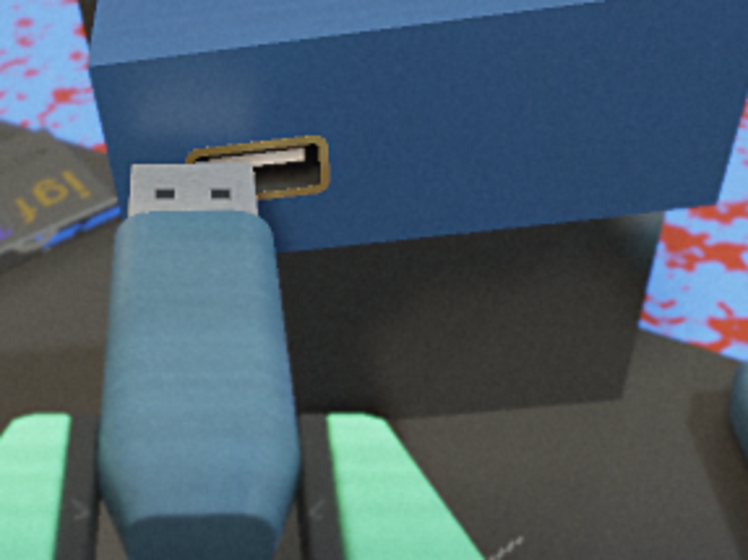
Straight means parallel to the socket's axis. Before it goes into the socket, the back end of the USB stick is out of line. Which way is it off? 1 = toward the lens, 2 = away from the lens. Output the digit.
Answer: 1
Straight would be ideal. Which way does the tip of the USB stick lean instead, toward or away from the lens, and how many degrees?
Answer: Away from the lens, 1.7°
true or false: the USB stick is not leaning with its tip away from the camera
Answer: false
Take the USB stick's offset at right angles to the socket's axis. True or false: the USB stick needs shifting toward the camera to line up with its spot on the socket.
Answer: False
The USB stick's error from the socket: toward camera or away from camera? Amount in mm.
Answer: Toward camera, 0.9 mm.
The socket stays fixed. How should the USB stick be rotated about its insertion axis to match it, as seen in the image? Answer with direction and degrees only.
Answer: counterclockwise 7.8 degrees
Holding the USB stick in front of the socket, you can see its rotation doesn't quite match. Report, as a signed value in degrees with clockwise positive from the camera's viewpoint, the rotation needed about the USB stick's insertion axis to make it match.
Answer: -7.8 degrees
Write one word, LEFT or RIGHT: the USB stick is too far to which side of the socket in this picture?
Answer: LEFT
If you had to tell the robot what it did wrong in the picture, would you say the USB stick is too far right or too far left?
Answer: I'd say it's too far left.
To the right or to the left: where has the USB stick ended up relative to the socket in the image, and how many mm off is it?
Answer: To the left, 6.7 mm
